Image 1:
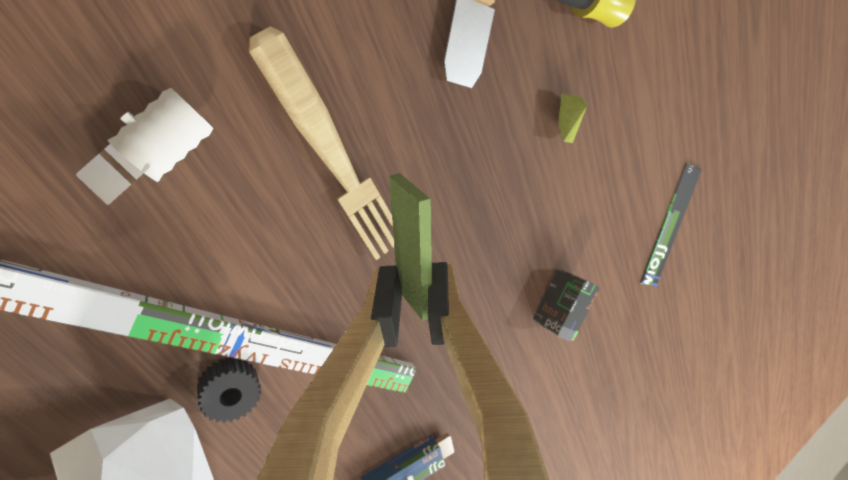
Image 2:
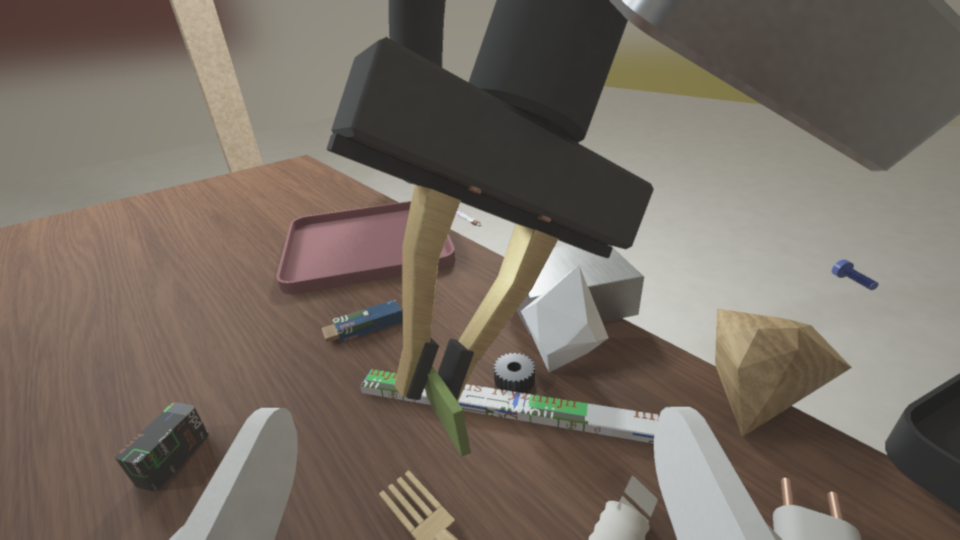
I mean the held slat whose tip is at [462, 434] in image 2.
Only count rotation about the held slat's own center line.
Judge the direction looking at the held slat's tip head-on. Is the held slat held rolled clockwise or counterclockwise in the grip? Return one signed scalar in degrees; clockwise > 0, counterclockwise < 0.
-31
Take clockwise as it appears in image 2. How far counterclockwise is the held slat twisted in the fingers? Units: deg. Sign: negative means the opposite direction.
31
